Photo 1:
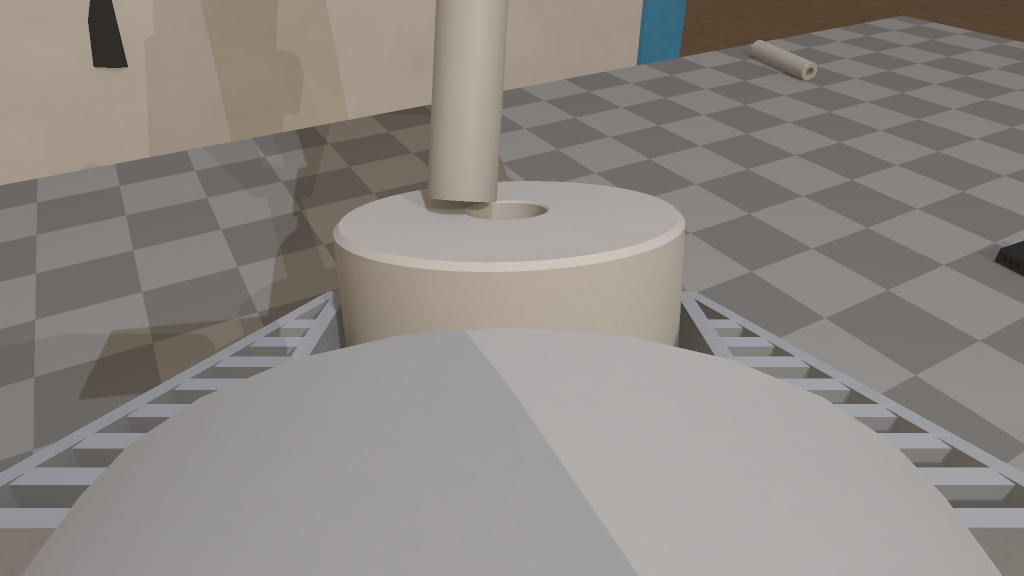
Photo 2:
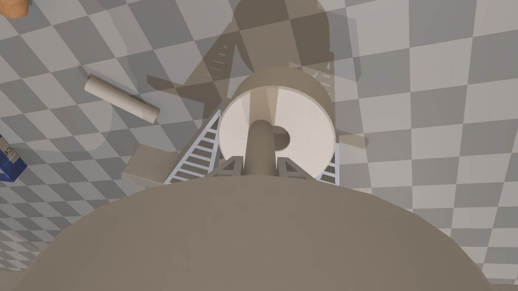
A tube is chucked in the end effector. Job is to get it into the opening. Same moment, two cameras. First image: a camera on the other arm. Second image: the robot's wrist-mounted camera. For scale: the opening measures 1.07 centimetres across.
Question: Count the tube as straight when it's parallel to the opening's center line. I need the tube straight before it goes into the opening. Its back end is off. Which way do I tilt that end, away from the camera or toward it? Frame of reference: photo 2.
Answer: Away from the camera.
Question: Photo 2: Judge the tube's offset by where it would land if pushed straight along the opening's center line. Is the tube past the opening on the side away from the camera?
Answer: No
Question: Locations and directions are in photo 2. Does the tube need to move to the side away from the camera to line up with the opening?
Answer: Yes
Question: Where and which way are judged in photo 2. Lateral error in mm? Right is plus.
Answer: -5.9 mm
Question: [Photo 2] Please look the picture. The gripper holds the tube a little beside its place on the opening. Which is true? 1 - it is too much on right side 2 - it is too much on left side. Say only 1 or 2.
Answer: 2
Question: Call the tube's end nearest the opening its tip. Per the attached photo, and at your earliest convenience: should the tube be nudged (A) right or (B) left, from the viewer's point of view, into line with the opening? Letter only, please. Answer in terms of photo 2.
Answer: A
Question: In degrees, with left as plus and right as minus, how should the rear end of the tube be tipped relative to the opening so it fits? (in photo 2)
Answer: +6°
